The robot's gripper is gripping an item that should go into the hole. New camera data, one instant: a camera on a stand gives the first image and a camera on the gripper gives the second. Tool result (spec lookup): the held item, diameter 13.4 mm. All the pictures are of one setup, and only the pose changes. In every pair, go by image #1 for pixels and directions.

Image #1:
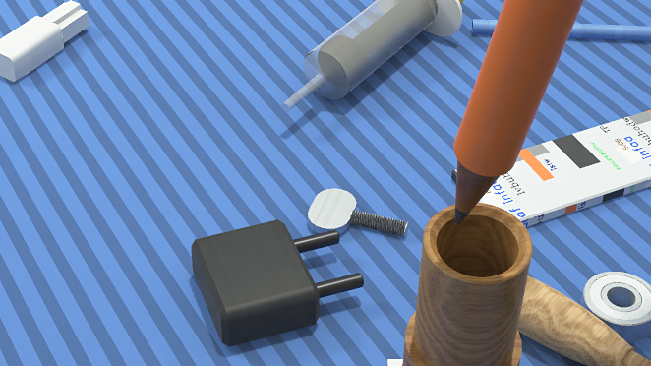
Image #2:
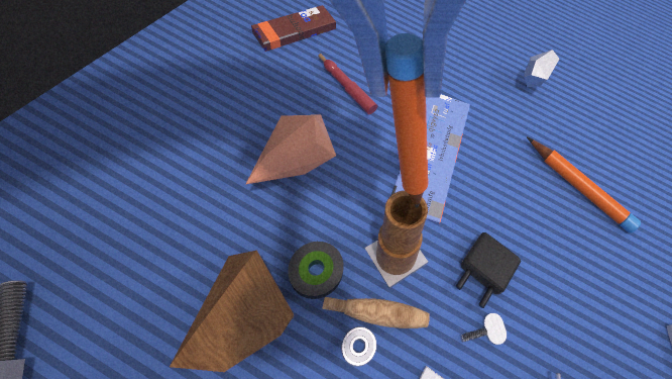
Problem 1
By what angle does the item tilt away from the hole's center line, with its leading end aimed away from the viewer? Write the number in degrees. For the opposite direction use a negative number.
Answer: 3
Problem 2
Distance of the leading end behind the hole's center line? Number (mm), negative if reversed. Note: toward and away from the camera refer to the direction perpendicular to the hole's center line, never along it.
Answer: 2

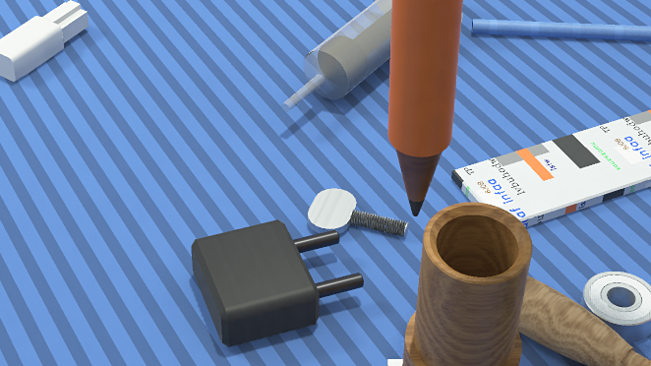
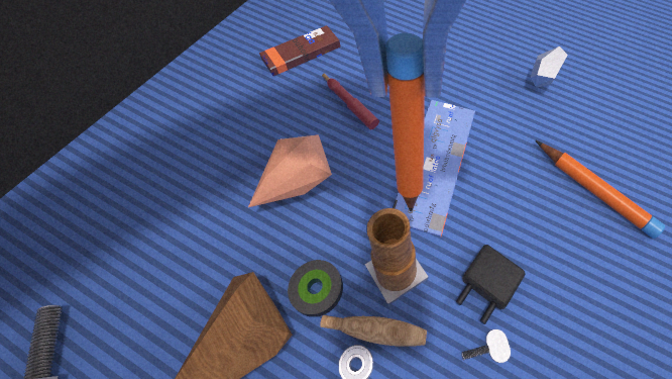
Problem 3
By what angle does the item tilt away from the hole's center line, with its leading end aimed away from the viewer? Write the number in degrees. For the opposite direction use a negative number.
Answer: 0

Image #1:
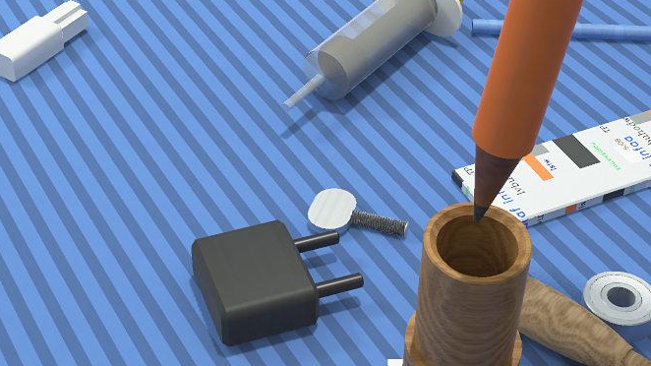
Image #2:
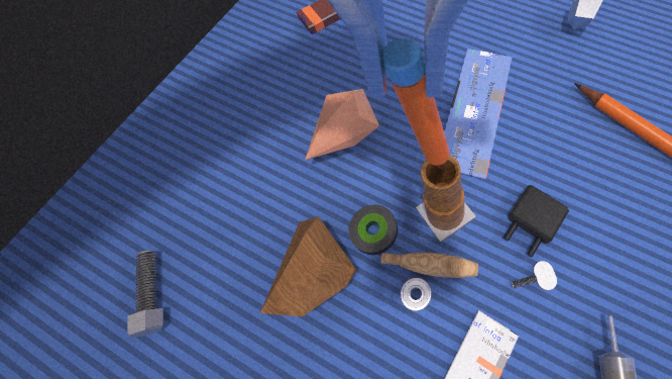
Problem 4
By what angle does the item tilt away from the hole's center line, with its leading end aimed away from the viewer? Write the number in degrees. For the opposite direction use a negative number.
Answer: -5
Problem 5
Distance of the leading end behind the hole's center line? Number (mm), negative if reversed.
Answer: 2

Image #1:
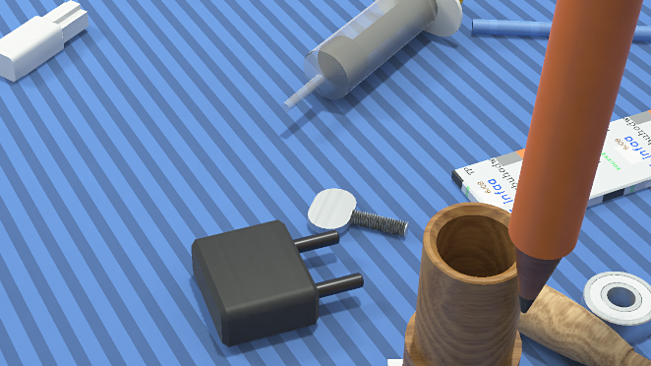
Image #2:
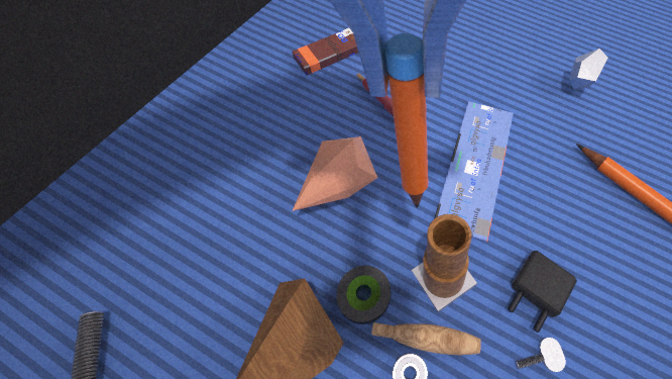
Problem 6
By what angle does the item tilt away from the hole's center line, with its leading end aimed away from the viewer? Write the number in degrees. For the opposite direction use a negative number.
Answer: 0
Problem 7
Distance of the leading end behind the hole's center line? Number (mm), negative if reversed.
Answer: -20
